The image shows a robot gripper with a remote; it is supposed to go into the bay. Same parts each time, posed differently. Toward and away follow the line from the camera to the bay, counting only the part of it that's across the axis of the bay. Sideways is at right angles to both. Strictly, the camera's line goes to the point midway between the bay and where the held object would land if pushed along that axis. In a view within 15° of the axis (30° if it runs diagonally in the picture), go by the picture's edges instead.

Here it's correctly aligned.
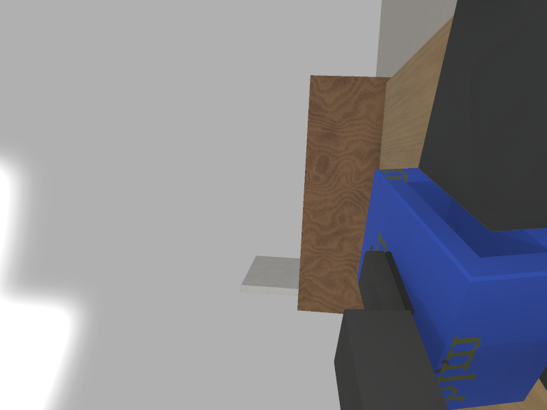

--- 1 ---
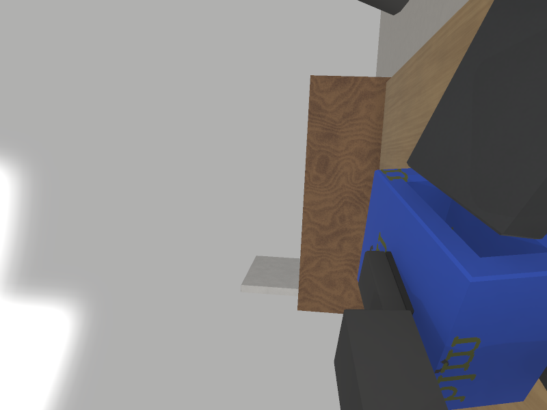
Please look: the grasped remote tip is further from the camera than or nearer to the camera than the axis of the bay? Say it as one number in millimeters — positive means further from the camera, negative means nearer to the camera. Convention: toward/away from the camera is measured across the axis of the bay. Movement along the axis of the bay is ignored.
-4.6

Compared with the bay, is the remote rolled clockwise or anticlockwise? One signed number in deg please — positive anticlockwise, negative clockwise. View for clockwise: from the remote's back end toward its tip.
11

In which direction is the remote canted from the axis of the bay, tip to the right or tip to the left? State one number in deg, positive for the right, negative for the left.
-14

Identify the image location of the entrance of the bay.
(468, 206)

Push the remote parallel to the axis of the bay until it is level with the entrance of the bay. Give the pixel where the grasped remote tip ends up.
(459, 212)

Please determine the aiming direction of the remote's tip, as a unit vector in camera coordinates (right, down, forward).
[-0.30, 0.83, 0.47]
